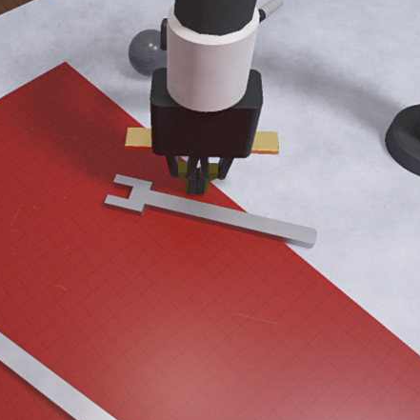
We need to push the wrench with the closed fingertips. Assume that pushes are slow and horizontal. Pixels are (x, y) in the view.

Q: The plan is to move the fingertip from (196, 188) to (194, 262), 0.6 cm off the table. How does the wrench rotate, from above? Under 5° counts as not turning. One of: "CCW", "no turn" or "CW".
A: CCW
